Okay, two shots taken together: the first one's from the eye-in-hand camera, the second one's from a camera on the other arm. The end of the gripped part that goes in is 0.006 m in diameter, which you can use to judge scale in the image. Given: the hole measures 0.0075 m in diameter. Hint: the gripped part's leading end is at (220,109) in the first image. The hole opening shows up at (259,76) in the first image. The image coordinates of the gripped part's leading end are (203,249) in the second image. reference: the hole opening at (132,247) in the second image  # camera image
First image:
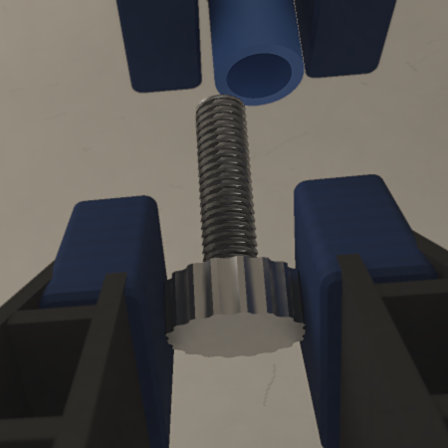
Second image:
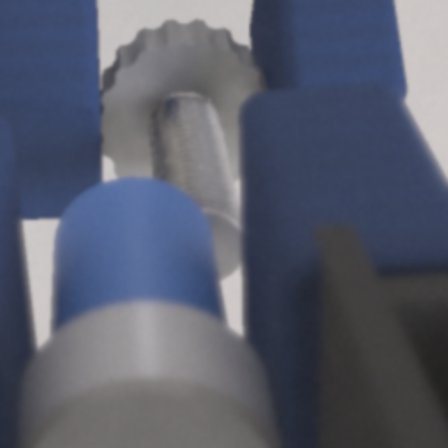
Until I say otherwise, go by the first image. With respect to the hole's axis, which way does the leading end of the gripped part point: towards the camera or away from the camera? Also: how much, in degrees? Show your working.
Leading end at (220,109)
20 mm back along its center line: (230,265)
If it were straight, that would be at (233,262)
The difference has a component of 3.5 px away from the camera
At about 4.26 px/mm, that's 3.5 / 4.26 = 0.8 mm
Its tail end leans asin(0.8 / 20) = 2° that way, so its leading end points towards the camera
=> 2 deg towards
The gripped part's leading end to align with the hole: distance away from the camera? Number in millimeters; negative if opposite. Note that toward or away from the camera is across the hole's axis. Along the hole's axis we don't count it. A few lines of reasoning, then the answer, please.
The first image: leading end at (220,109), hole at (259,76)
The second image: leading end at (203,249), hole at (132,247)
Let g be the gap along the axis, d the offset away from the first image's camera, and s the offset to the right in the first image
s ≈ -4.8 mm
In the first image it looks 2.9 mm out along the axis: 0.76 g + 0.65 d + 0.02 s = 2.9
In the second image it looks -0.4 mm out along the axis: 0.5 g - 0.86 d + 0.07 s = -0.4
Solving: g = 2.6 mm, d = 1.6 mm
=> -1.6
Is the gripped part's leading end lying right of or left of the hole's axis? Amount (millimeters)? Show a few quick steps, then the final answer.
Leading end at (220,109), hole at (259,76)
Gap along the axis ≈ 2.6 mm
Pushed straight in, it lands at (218,91)
Its miss has a component of 41.8 px left
Scale that way ≈ 8.68 px/mm
Offset = 41.8 / 8.68 = 4.8 mm
=> 4.8 mm left
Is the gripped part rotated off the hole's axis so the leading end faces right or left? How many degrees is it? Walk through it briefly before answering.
Leading end at (220,109)
20 mm back along its center line: (230,265)
If it were straight, that would be at (233,262)
The difference has a component of 2.9 px left
At about 9.58 px/mm, that's 2.9 / 9.58 = 0.3 mm
Its tail end leans asin(0.3 / 20) = 1° that way, so its leading end points right
=> 1 deg right
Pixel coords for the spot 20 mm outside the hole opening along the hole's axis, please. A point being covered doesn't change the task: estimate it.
(276,227)
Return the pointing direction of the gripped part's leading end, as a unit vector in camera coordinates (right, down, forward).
[-0.02, -0.92, 0.38]
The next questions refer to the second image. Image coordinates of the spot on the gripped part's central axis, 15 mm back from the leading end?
(189,159)
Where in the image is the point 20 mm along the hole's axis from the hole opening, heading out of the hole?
(124,120)
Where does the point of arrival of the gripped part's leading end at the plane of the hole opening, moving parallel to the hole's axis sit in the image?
(206,268)
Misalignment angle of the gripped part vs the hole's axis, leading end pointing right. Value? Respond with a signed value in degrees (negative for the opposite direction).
-1
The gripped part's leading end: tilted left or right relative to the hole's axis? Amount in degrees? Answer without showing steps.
1 deg left
